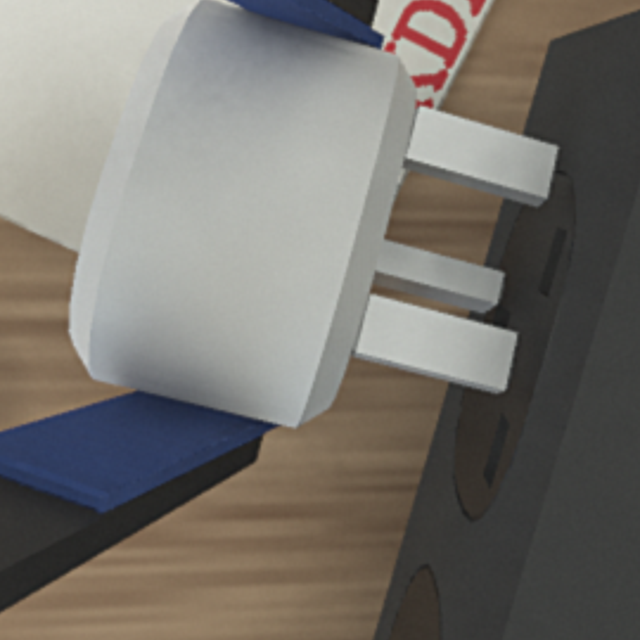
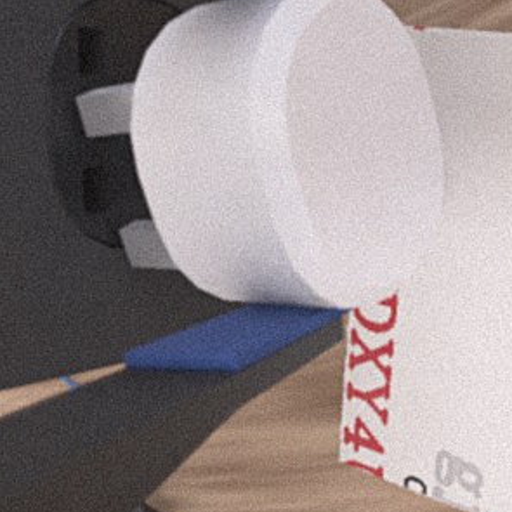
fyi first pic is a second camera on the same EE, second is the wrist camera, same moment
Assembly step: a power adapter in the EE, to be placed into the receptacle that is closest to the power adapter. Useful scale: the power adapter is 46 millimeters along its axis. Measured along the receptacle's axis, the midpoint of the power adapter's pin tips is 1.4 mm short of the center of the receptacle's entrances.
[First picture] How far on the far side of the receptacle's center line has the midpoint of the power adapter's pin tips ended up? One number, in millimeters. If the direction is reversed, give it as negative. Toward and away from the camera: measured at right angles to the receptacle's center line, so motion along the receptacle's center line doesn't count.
0.5

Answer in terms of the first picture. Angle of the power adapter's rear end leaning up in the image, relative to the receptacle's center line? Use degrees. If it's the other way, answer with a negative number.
0

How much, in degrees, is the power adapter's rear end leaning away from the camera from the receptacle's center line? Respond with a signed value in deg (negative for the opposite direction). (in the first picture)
1

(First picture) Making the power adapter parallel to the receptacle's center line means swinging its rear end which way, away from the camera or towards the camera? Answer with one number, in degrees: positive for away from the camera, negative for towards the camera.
-1

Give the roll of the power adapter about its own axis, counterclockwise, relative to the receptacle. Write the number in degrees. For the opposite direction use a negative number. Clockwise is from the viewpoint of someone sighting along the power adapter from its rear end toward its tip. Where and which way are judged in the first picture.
19

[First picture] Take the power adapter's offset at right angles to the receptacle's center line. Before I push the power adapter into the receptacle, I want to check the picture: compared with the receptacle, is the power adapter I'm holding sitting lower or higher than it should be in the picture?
higher

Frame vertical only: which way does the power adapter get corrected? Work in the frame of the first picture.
Toward the bottom
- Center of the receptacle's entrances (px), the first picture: x=509, y=339
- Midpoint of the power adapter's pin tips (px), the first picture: x=511, y=284
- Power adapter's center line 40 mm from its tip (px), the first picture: x=179, y=193
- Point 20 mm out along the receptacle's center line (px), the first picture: x=346, y=296
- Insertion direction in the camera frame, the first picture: [0.95, 0.27, 0.18]
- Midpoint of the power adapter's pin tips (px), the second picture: x=152, y=158
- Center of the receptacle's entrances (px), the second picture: x=139, y=120
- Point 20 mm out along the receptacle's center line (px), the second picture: x=220, y=110
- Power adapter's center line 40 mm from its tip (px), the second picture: x=339, y=143
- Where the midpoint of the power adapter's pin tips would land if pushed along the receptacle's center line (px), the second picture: x=147, y=158
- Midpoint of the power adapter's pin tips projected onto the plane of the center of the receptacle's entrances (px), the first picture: x=522, y=286
